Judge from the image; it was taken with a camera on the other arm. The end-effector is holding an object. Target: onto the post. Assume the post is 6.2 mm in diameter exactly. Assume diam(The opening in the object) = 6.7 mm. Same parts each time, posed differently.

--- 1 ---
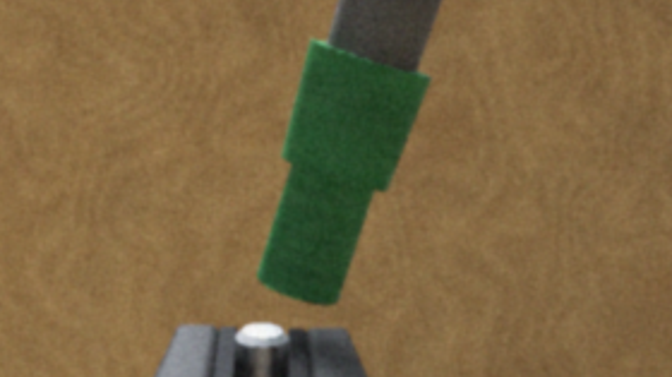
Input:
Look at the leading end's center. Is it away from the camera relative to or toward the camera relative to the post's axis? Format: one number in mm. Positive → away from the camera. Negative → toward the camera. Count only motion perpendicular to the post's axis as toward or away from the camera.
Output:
6.1
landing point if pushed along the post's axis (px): (296, 315)
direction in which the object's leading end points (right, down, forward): [-0.29, 0.94, 0.20]

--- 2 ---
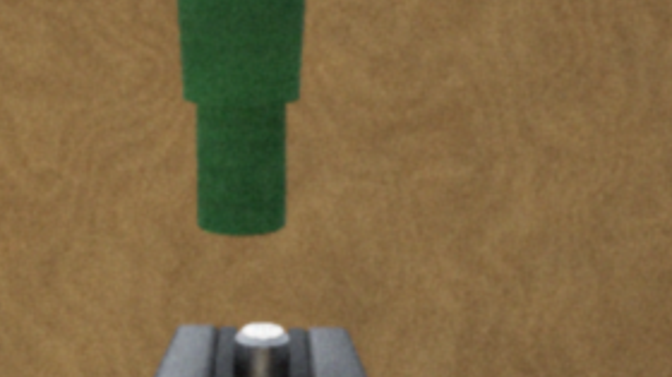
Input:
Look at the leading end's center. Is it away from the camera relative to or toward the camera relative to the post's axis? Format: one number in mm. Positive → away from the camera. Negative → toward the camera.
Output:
2.9
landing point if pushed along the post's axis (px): (240, 322)
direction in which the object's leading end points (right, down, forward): [0.00, 0.97, 0.23]

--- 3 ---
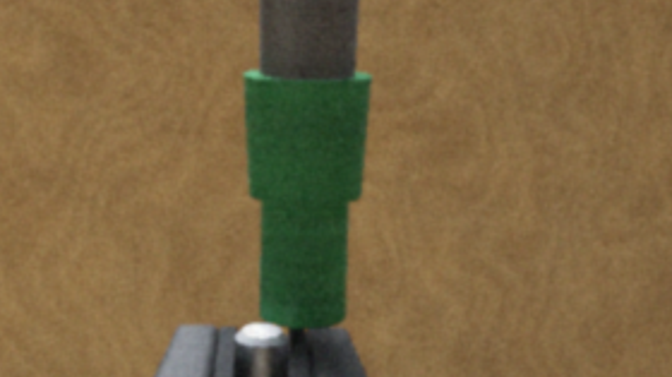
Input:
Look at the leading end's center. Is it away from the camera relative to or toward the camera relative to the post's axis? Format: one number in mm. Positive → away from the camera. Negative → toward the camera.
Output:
4.5
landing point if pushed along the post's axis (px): (302, 319)
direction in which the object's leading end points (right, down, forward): [-0.01, 0.98, 0.22]

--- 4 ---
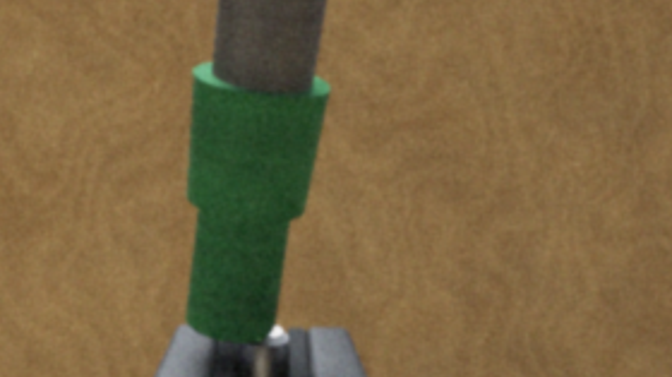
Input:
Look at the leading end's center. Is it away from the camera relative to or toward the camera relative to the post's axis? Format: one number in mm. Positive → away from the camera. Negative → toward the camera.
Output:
-1.9
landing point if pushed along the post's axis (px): (229, 335)
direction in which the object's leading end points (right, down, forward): [-0.13, 0.93, 0.34]

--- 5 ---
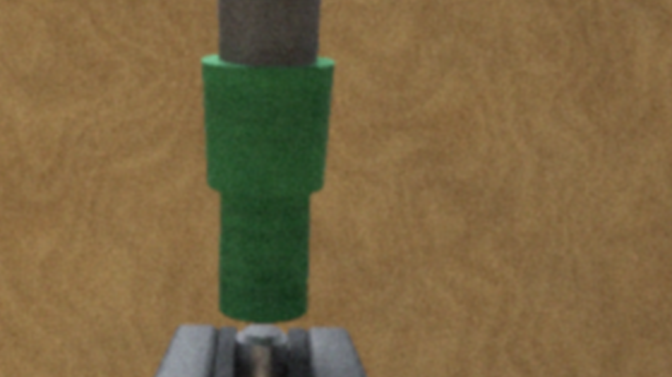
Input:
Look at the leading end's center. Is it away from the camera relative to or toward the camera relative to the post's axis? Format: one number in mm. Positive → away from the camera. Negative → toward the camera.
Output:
0.0
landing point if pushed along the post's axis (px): (262, 330)
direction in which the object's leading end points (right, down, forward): [-0.02, 0.97, 0.24]

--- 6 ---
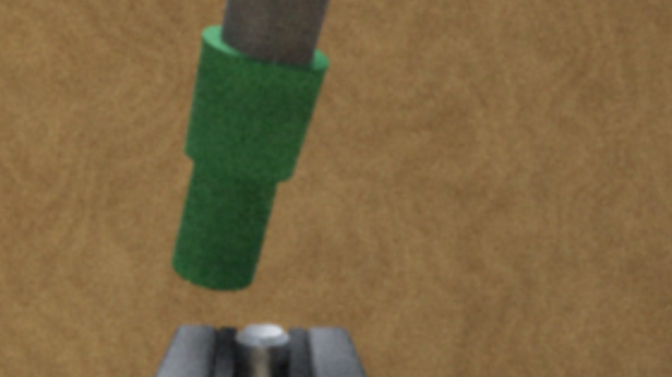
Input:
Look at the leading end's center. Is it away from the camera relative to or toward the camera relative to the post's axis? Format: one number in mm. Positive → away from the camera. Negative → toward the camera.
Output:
8.9
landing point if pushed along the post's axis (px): (211, 307)
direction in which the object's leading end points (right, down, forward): [-0.23, 0.89, 0.38]

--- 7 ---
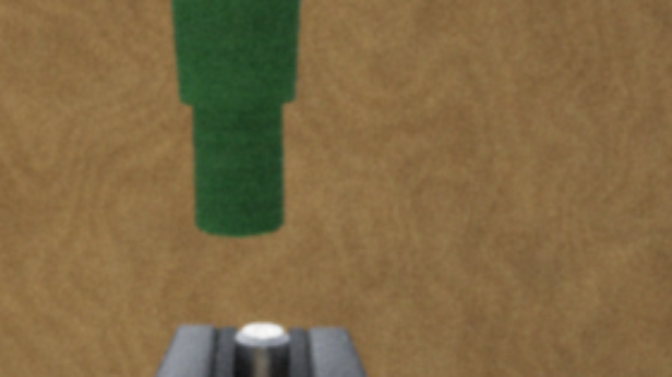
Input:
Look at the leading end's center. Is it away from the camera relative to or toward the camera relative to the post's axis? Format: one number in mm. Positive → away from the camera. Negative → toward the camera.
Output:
2.9
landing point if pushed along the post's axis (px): (238, 322)
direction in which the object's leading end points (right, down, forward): [0.01, 0.96, 0.28]

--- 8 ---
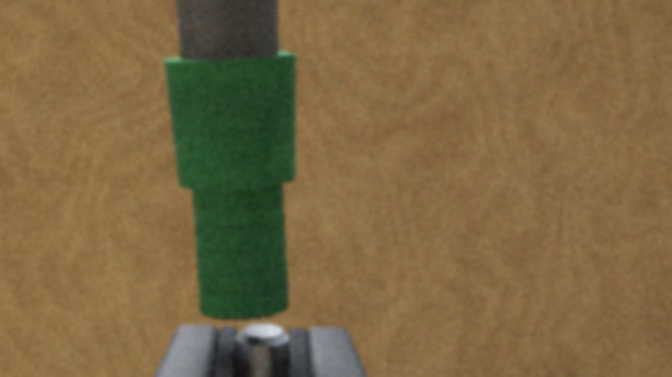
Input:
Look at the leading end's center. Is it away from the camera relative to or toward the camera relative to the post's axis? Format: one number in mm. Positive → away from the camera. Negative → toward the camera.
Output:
-1.0
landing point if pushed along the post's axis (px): (244, 333)
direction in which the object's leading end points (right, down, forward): [0.05, 0.98, 0.18]
